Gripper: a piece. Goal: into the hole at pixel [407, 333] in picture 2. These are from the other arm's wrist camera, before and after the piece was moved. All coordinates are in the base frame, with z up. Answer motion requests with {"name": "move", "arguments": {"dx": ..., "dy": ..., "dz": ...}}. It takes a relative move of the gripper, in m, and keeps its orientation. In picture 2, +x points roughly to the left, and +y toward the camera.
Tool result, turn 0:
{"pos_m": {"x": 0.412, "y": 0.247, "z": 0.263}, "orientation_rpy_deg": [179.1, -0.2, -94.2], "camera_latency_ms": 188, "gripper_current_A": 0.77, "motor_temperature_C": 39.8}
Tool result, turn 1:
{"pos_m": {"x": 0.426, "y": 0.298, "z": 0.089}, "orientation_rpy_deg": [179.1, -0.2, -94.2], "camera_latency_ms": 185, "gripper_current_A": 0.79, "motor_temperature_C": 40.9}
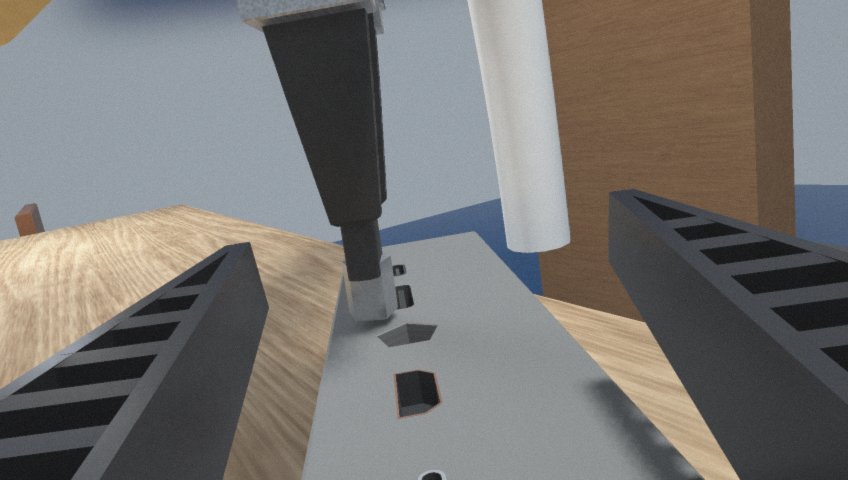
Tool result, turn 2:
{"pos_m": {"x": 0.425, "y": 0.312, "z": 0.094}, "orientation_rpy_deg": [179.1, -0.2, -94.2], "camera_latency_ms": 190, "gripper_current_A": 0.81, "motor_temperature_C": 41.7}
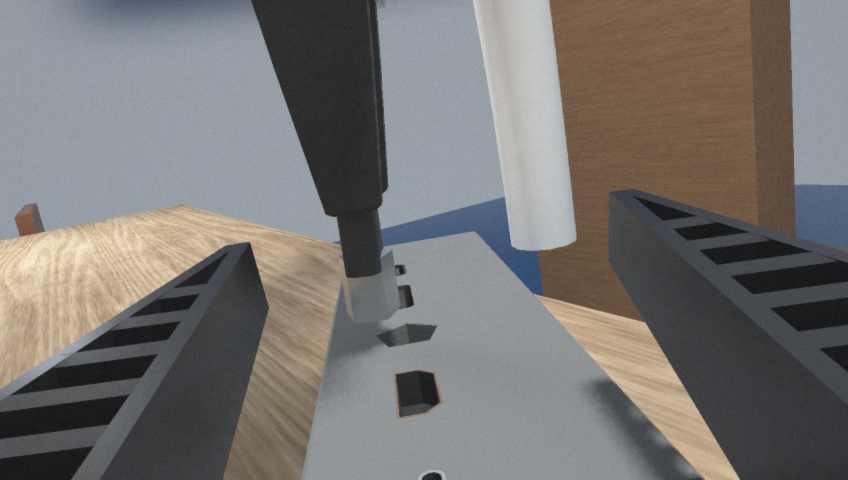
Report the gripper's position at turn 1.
{"x": 0.426, "y": 0.298, "z": 0.089}

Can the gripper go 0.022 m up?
{"name": "move", "arguments": {"dx": 0.000, "dy": 0.000, "dz": 0.022}}

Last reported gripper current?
0.81 A
